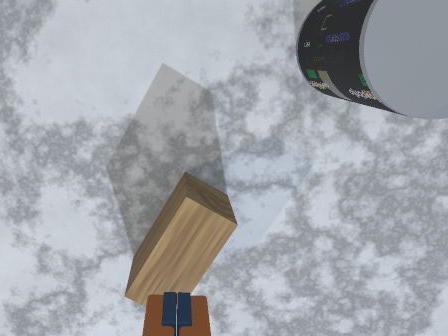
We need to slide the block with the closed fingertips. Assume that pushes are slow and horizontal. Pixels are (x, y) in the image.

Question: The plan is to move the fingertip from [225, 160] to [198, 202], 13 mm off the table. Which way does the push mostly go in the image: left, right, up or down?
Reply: down

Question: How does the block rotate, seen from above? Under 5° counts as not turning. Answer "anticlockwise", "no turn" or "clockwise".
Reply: no turn
